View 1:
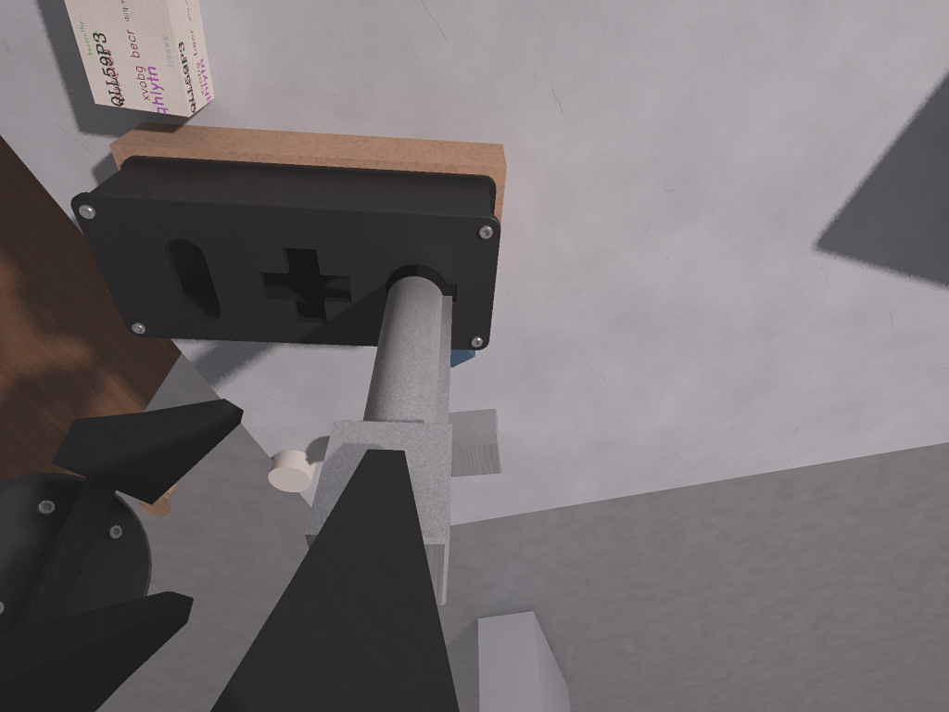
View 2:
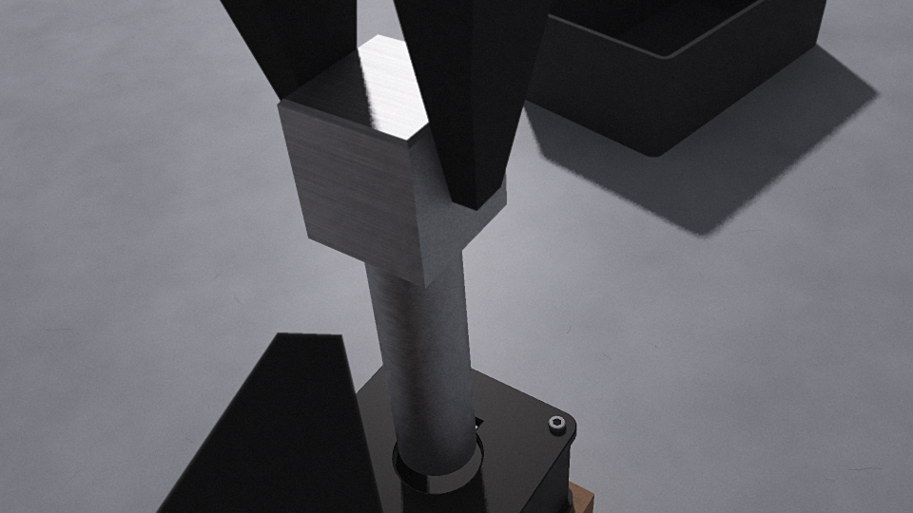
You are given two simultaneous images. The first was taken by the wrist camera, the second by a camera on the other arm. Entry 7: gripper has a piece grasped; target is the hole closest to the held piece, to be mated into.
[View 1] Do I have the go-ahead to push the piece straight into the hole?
Yes. It's lined up and straight, so slide it straight in.
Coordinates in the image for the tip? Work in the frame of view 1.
(415, 299)
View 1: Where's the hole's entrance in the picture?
(415, 292)
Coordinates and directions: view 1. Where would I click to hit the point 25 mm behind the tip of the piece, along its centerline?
(410, 340)
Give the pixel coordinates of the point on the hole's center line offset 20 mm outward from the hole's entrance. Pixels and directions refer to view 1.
(411, 323)
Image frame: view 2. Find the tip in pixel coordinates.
(437, 443)
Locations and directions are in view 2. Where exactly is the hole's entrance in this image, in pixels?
(437, 454)
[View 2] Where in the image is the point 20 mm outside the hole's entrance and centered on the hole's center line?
(432, 407)
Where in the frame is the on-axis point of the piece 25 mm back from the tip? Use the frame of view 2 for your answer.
(429, 383)
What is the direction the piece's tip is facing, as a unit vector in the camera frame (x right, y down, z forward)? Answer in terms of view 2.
[0.06, 0.75, 0.66]
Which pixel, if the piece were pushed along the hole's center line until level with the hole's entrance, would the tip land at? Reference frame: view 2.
(438, 453)
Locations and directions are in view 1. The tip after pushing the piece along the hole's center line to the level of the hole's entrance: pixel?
(416, 292)
